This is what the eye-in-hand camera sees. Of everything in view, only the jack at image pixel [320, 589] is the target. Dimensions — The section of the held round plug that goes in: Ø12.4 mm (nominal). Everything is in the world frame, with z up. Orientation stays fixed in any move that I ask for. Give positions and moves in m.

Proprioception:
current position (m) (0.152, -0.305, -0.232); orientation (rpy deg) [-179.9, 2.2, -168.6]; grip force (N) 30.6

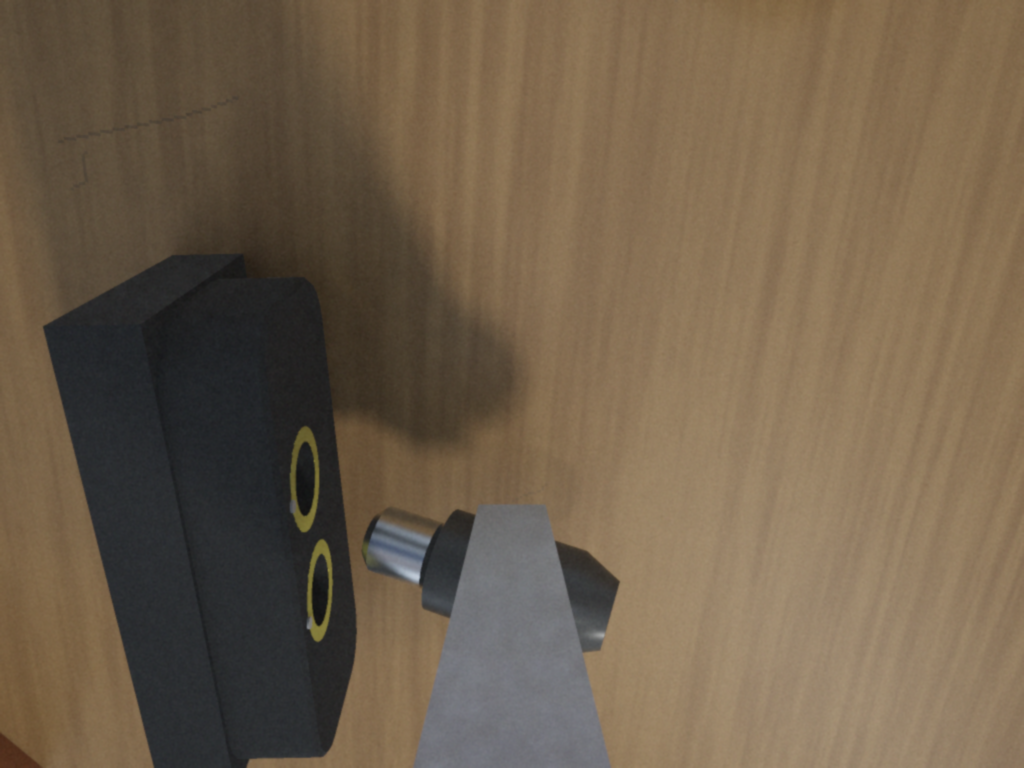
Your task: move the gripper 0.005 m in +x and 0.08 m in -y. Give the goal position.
(0.157, -0.385, -0.232)
